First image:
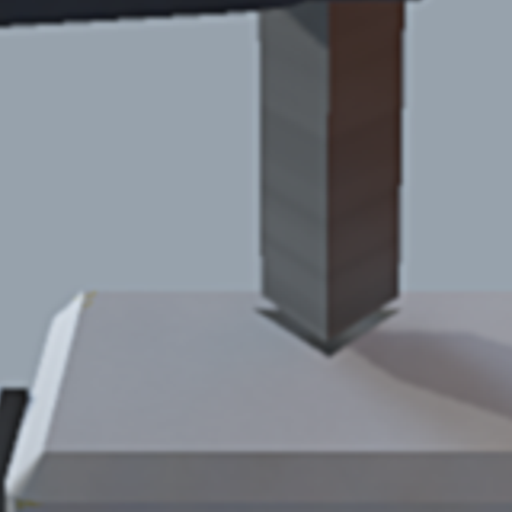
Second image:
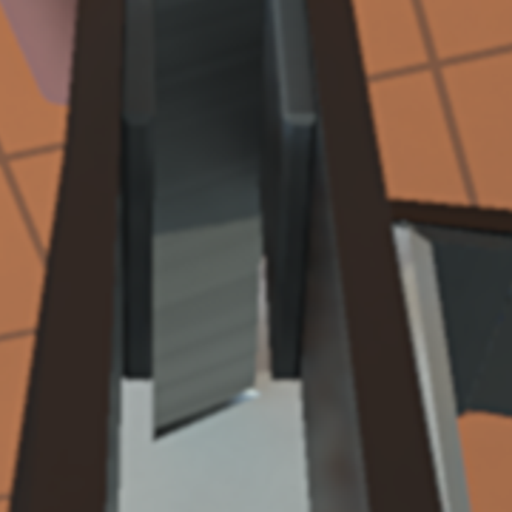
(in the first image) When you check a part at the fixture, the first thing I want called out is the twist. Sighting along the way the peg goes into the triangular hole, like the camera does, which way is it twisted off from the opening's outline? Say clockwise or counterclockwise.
clockwise

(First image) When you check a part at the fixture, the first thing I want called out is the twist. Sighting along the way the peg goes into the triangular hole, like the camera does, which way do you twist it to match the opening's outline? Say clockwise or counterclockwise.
counterclockwise
